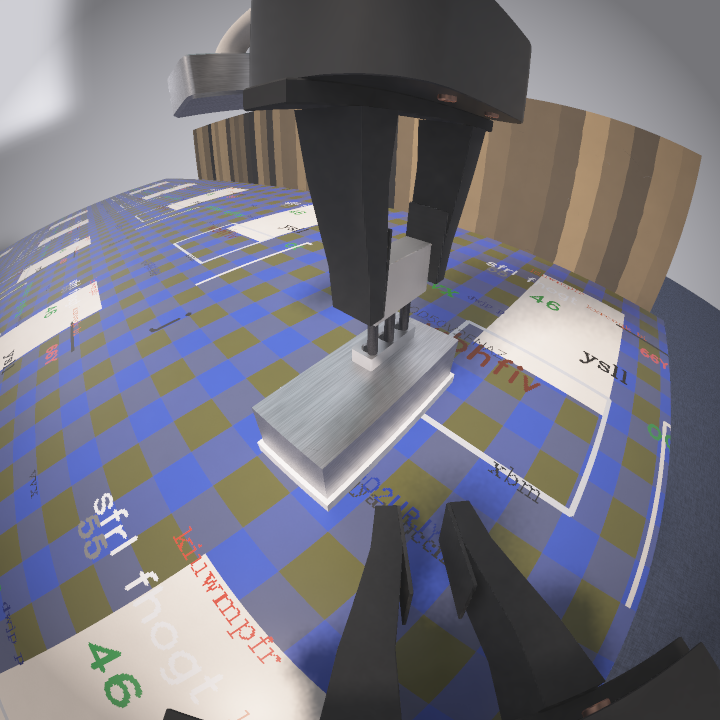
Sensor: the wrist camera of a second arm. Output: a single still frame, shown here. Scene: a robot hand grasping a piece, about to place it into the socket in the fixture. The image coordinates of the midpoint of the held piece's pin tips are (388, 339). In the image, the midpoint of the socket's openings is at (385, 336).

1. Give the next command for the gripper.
Move the piece 2 mm left and 3 mm away from the camera. Then guide it straight in.

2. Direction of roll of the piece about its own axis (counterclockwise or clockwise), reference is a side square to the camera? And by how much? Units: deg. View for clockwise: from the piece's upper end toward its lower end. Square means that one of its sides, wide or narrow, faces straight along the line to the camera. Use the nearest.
35° clockwise

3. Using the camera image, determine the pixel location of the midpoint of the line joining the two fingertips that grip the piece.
(394, 290)

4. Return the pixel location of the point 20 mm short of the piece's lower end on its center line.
(390, 303)

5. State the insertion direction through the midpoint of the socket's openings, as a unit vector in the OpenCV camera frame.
[-0.02, 0.76, 0.65]

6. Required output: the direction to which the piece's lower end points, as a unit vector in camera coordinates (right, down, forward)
[0.01, 0.74, 0.67]

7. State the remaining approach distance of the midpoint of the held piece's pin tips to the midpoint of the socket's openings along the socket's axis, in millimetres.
1 mm

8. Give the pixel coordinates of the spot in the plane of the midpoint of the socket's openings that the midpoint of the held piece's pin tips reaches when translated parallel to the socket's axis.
(388, 340)
